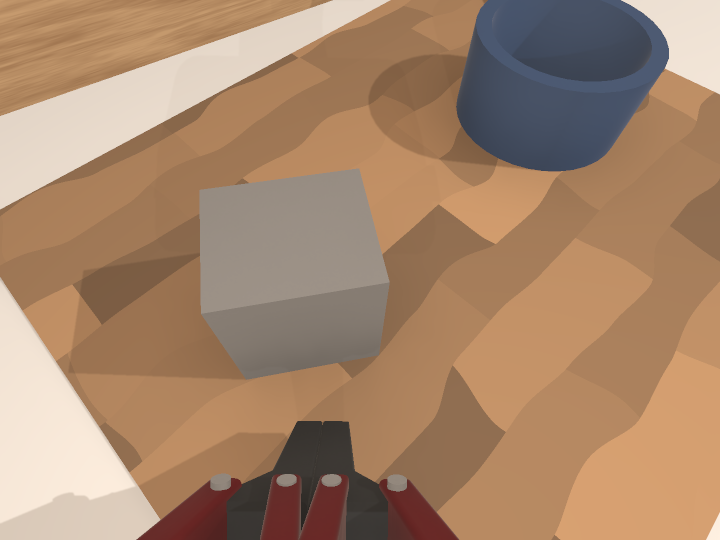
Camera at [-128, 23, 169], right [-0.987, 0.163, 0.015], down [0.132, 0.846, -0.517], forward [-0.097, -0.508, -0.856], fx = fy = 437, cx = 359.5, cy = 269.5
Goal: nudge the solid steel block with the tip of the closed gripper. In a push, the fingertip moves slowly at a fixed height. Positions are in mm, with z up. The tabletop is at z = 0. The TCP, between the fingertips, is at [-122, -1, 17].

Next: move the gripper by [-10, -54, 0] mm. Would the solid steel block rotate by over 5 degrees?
Yes.

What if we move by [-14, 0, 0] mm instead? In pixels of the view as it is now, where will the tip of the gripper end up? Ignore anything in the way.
[363, 442]

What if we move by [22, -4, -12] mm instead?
[261, 453]

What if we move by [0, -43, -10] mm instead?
[311, 339]

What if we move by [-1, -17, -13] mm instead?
[320, 405]
